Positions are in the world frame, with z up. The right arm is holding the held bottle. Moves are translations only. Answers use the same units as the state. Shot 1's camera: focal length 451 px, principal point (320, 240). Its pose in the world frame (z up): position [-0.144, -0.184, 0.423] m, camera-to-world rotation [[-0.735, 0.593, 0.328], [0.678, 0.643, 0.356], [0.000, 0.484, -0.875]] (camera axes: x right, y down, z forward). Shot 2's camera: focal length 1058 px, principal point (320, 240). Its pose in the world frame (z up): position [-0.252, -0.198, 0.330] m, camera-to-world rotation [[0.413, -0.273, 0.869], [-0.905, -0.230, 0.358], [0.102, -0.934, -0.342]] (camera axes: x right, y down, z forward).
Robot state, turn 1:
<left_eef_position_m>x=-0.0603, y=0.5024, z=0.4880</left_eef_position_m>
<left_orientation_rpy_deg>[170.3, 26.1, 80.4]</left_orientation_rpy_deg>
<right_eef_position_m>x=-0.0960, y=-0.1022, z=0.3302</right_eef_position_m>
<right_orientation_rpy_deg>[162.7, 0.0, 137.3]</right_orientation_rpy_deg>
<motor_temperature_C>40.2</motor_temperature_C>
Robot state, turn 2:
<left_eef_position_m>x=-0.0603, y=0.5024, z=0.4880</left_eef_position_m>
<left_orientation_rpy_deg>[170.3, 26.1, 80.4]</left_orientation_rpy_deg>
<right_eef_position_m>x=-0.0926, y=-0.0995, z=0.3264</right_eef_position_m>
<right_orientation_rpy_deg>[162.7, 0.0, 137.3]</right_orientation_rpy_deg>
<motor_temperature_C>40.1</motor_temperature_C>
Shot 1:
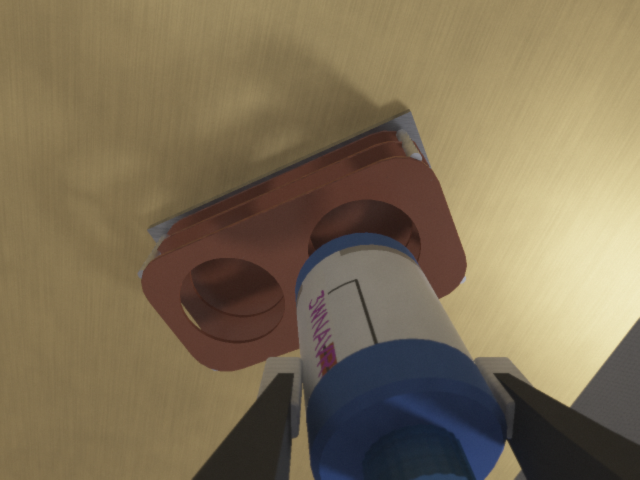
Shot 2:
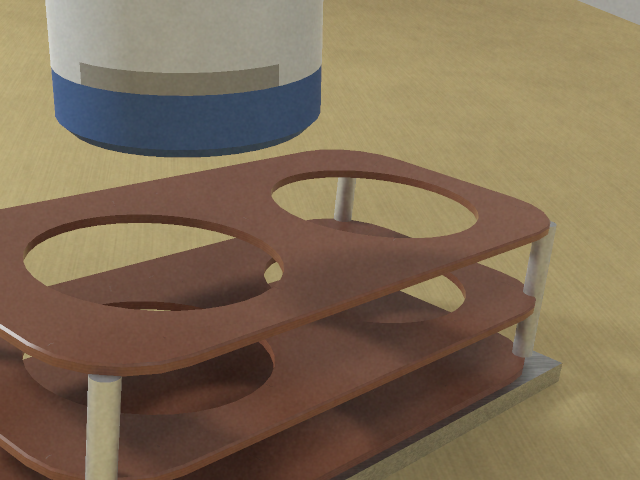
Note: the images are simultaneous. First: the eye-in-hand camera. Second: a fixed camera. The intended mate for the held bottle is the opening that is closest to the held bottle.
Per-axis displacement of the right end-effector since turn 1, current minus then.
x=0.0034, y=0.0027, z=-0.0038
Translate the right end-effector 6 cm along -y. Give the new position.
x=-0.0926, y=-0.1595, z=0.3264
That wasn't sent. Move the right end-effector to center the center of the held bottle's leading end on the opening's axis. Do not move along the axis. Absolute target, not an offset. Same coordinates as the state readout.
x=-0.0957, y=-0.0958, z=0.3264
